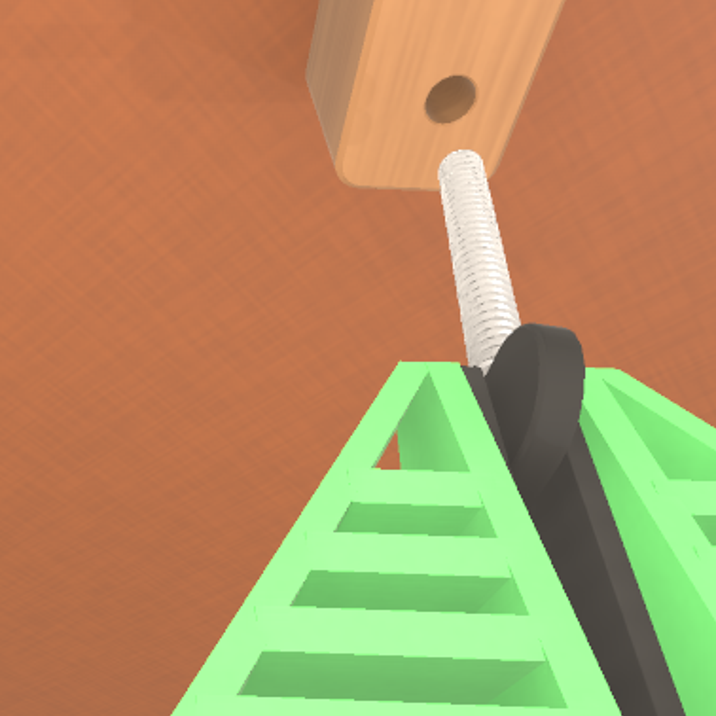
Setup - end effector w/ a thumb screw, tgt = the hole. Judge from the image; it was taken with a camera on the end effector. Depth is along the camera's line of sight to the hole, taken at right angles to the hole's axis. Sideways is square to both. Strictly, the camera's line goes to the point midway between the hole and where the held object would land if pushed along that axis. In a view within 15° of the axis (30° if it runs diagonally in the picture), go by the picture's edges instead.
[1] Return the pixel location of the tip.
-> (459, 167)

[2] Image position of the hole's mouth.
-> (450, 101)

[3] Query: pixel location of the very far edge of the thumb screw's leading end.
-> (468, 183)

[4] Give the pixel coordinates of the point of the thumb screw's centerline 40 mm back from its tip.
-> (521, 478)

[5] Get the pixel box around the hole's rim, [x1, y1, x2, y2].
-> [425, 76, 476, 124]

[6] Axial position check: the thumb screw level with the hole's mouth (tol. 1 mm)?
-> no

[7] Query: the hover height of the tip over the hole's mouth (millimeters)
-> 8.6 mm

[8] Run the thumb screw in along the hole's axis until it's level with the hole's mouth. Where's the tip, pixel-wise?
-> (437, 126)

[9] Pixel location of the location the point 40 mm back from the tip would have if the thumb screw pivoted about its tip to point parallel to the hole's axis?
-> (635, 487)

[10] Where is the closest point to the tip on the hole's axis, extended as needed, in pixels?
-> (474, 140)

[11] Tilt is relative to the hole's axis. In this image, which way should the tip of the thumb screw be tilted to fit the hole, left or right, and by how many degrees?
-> Left, 7.3 degrees

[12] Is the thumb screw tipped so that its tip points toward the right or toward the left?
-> Its tip points toward the right.

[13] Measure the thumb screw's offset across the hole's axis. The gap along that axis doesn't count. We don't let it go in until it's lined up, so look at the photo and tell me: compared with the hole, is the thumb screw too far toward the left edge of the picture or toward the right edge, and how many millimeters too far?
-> Toward the left edge, 2.2 mm

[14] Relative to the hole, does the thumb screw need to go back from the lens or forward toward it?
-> Forward toward the lens, 1.7 mm.

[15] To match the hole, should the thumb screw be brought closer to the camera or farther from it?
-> Closer

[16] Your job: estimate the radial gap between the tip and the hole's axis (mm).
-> 2.7 mm
